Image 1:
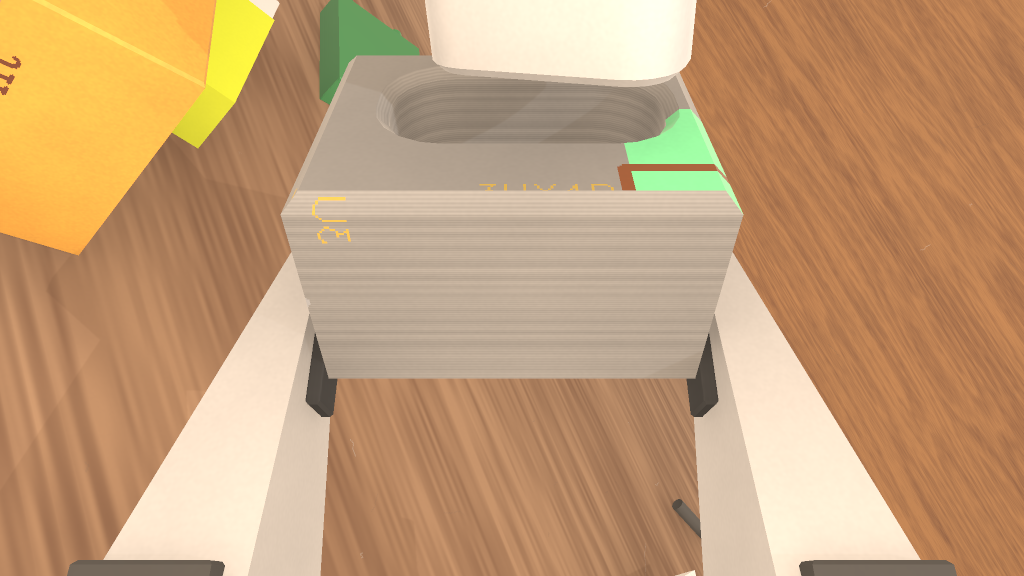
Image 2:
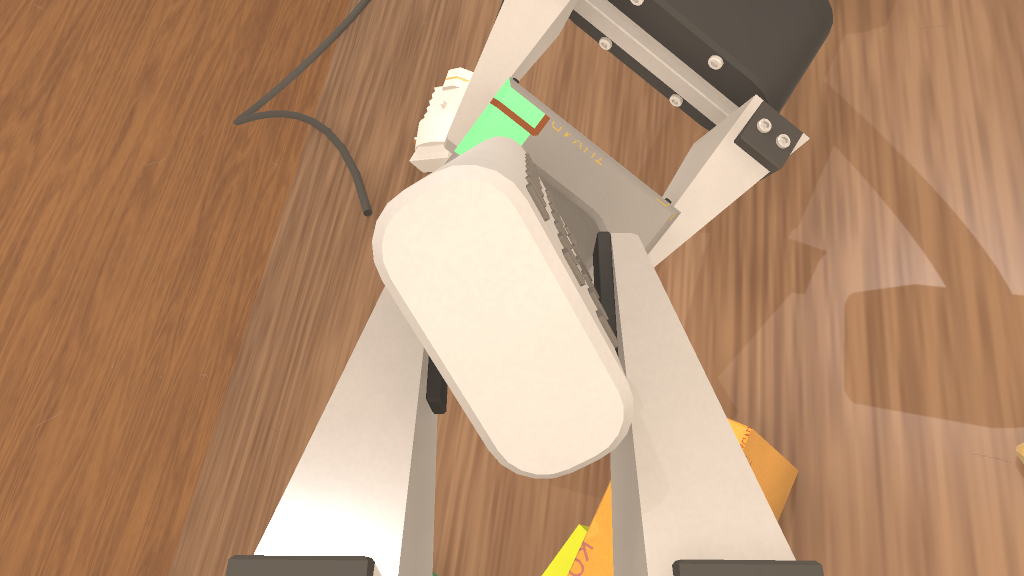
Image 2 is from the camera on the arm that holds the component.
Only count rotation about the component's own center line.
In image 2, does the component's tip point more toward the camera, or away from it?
away
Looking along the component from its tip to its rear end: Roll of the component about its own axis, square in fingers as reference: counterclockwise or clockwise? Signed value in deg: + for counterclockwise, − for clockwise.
-29
